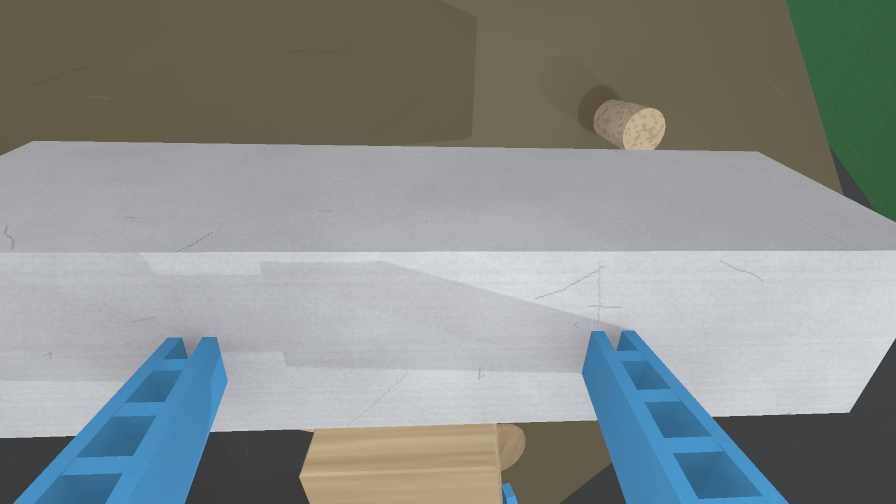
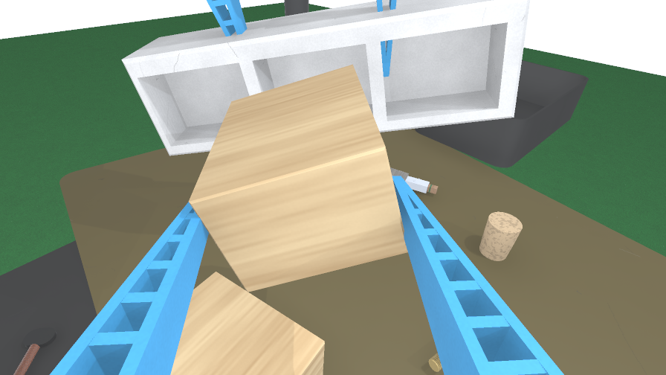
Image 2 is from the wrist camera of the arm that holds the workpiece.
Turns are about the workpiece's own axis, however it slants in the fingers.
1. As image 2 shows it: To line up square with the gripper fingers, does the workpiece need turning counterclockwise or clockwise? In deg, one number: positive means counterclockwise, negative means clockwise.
-17
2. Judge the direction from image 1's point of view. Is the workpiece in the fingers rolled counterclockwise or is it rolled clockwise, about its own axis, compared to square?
clockwise
